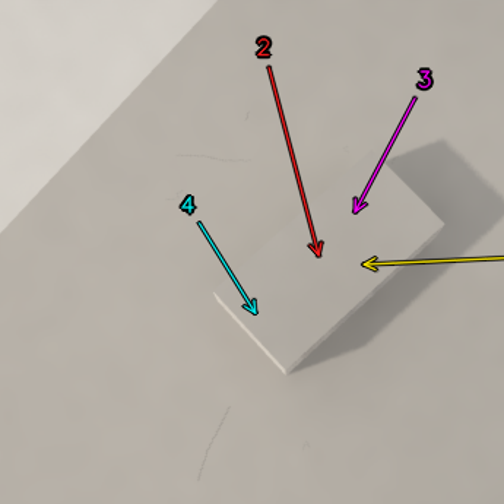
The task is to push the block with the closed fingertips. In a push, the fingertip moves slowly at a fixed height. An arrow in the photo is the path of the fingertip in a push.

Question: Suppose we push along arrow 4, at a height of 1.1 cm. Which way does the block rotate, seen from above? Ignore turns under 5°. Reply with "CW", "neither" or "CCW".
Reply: CCW

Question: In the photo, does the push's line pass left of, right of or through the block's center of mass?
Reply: Left of it

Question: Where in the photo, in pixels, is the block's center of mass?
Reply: (328, 263)
